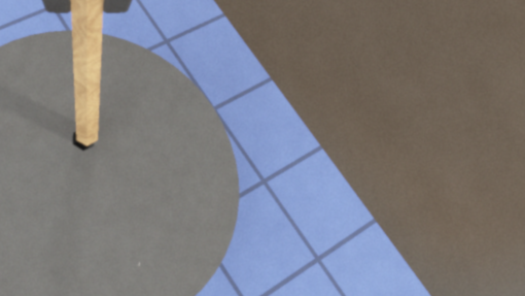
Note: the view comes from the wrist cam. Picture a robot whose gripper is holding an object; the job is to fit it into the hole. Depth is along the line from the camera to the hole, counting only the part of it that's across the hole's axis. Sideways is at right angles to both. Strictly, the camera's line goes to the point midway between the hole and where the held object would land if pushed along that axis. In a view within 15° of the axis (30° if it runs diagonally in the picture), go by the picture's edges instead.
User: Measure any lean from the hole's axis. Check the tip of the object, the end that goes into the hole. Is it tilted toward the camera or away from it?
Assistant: Away from it
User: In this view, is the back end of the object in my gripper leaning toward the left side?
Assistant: Yes
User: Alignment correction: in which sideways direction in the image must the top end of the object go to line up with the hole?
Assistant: Right
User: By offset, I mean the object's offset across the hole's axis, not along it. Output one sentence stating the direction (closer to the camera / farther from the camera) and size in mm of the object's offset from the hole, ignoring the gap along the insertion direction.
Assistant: The object is 0.7 mm farther from the camera.
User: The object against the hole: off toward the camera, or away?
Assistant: away
